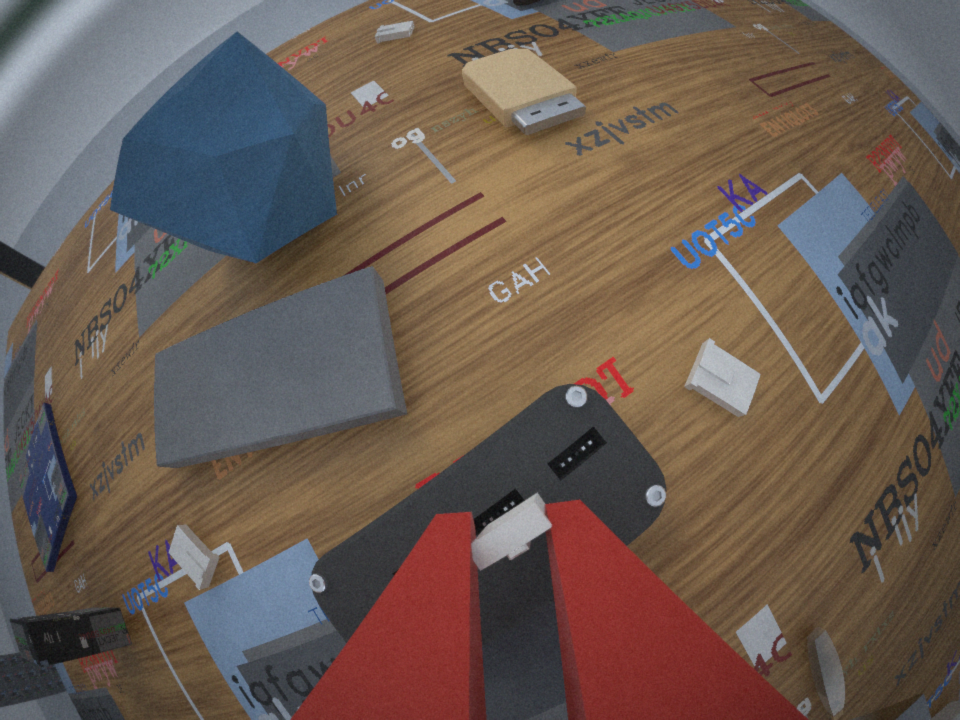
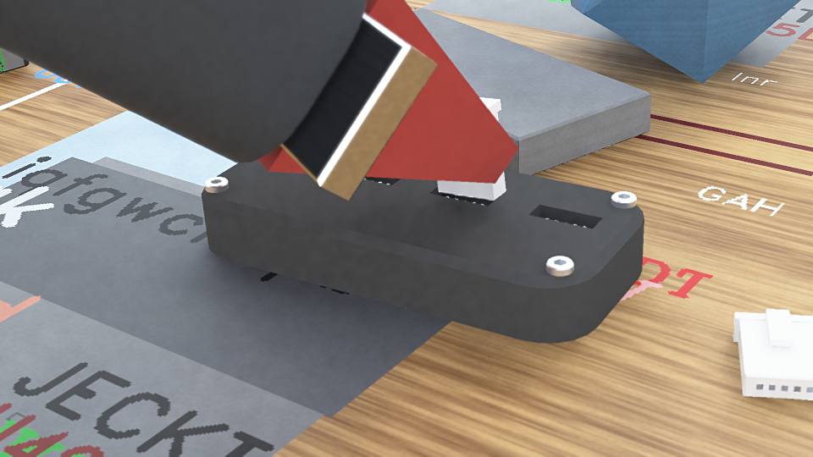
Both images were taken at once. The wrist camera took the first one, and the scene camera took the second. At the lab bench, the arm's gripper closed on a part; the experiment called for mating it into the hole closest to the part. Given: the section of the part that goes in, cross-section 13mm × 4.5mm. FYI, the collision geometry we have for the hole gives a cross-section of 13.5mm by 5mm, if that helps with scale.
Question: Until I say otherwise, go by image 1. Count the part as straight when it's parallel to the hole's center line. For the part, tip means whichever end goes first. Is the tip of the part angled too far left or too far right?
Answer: Too far right
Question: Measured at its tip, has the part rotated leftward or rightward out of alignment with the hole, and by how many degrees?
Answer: Rightward, 4°
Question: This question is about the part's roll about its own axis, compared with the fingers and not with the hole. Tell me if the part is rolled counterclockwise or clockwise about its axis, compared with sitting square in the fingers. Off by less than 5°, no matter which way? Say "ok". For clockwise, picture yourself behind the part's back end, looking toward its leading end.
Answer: Counterclockwise
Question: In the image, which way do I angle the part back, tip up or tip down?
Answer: Tip down
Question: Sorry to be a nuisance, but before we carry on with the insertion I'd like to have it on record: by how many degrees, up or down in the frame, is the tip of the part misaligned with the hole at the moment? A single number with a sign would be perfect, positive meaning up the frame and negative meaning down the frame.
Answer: +3°
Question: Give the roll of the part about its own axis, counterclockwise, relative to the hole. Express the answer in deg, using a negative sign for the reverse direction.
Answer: -3
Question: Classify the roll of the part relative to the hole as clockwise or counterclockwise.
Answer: Clockwise
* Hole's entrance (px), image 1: (497, 514)
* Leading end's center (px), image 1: (518, 517)
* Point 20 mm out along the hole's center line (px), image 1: (489, 528)
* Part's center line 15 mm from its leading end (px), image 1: (510, 532)
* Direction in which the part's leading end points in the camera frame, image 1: [0.19, 0.21, 0.96]
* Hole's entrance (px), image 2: (464, 194)
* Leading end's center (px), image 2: (472, 192)
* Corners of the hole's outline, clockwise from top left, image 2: (429, 193), (441, 183), (499, 196), (488, 206)
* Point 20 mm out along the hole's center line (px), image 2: (461, 102)
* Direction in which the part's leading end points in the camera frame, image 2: [0.13, 0.90, 0.42]
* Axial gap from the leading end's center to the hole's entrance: 2.5 mm
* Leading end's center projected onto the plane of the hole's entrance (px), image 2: (472, 203)
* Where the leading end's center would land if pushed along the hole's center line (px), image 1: (518, 515)
